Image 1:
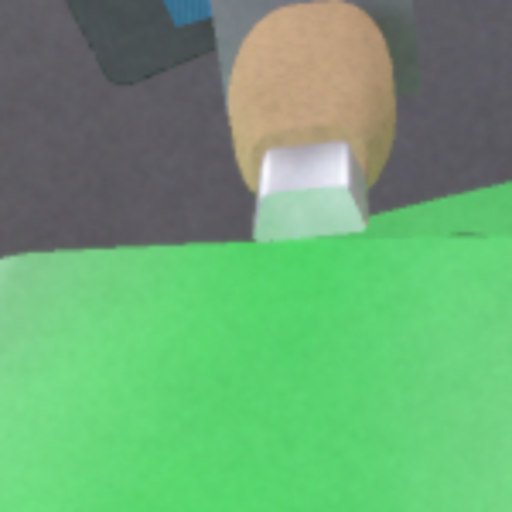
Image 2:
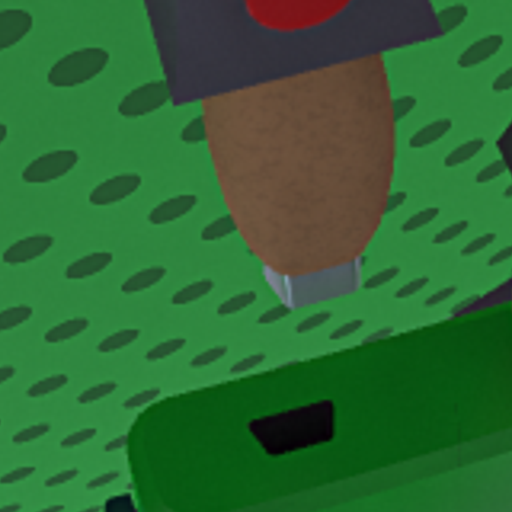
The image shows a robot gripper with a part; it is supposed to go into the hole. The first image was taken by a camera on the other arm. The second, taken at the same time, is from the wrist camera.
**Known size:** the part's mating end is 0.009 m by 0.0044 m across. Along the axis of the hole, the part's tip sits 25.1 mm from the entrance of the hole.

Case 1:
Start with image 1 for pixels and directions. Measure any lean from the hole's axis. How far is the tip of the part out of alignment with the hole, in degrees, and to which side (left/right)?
5 degrees, right
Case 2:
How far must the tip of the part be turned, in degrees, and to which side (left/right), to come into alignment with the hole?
5 degrees, left
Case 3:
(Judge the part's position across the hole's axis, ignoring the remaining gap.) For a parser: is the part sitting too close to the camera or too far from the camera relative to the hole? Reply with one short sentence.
It is too far from the camera.
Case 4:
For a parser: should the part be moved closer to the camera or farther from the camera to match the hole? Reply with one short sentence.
It should be moved closer to the camera.
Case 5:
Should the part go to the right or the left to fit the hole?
It should go to the left.
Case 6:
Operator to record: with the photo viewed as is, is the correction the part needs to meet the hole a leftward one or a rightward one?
Leftward
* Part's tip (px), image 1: (307, 213)
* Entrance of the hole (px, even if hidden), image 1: (226, 353)
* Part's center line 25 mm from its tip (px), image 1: (313, 95)
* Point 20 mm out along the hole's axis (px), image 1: (265, 218)
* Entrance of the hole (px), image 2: (295, 429)
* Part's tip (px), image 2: (317, 282)
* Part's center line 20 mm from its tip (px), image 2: (303, 160)
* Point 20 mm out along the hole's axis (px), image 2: (298, 335)
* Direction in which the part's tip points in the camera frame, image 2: [0.06, 0.70, 0.71]
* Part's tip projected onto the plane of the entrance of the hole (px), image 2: (312, 406)
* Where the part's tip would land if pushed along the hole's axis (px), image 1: (267, 379)
